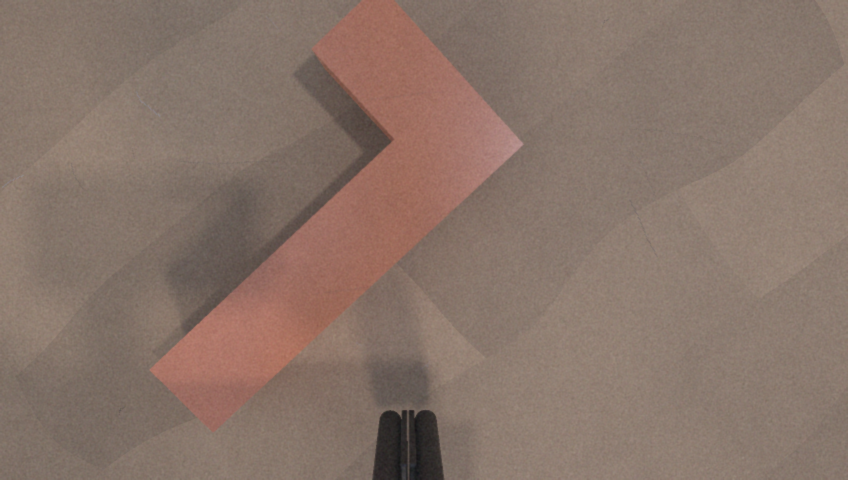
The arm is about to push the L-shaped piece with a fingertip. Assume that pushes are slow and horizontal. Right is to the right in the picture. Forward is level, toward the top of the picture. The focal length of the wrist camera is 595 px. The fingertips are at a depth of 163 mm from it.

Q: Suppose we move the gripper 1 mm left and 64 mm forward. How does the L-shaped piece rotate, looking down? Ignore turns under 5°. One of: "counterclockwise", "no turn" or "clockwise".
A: counterclockwise

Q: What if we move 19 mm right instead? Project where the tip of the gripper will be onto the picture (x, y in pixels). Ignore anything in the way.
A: [476, 429]

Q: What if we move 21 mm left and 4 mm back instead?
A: [331, 446]
